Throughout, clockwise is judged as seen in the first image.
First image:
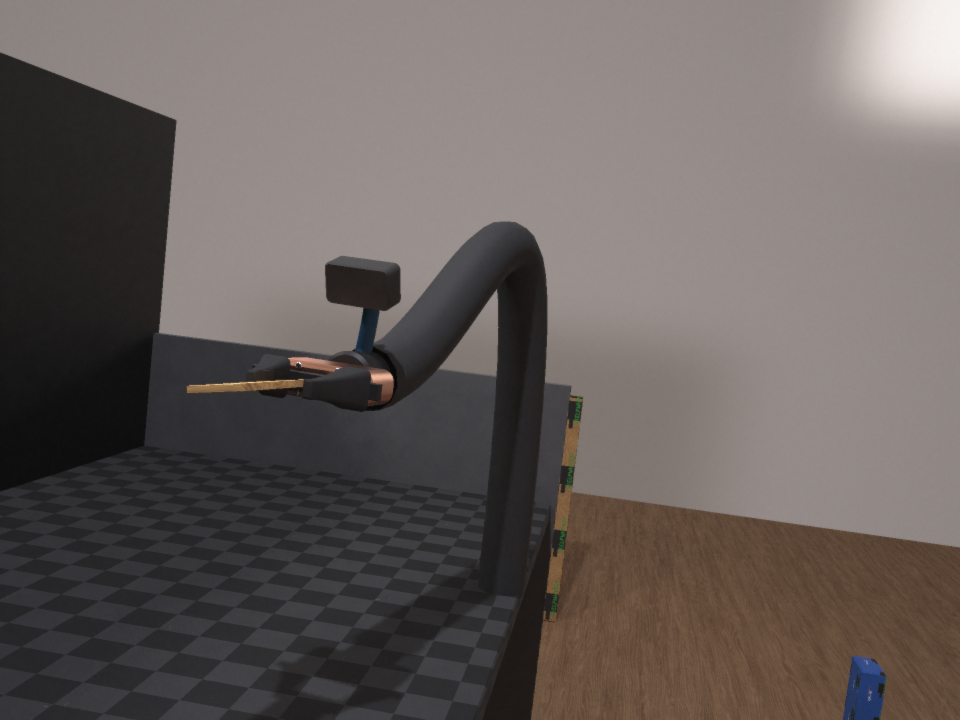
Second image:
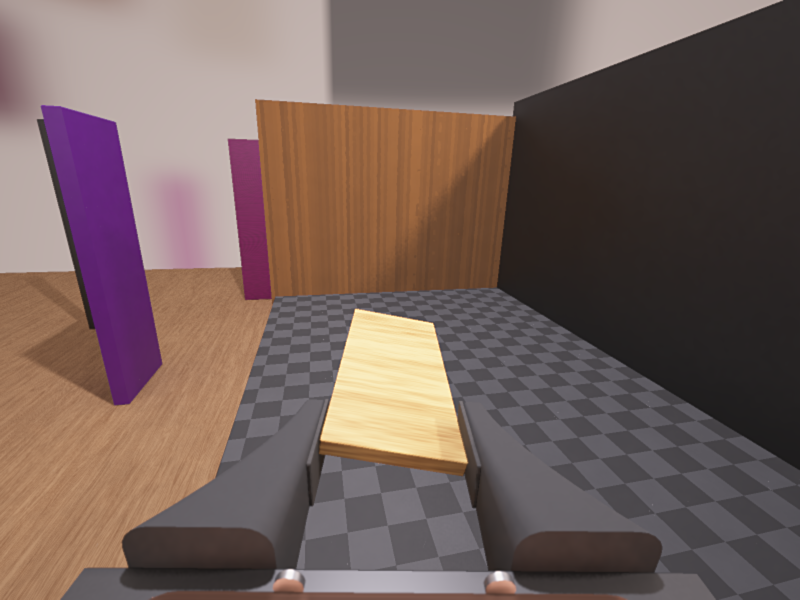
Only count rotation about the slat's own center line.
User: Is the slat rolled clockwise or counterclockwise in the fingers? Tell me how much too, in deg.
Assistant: Counterclockwise, 10 degrees
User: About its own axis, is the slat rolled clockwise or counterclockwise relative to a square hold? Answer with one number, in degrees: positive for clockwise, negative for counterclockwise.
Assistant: -10
